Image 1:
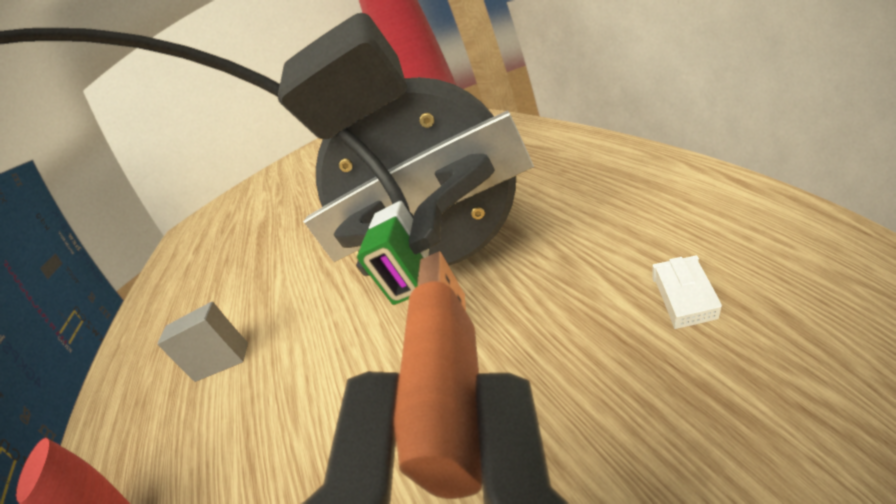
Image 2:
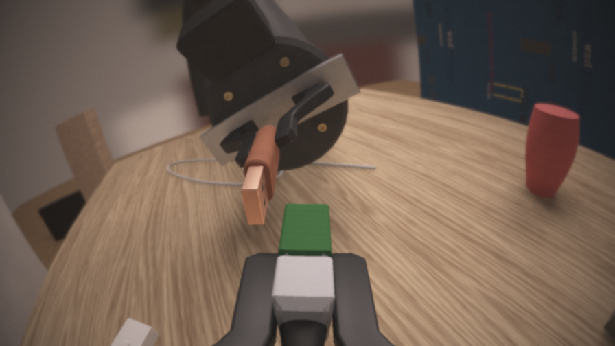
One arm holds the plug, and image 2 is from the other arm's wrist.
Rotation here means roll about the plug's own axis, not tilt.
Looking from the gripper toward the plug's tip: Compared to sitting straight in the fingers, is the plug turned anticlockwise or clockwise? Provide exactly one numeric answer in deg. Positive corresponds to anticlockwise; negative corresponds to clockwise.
27
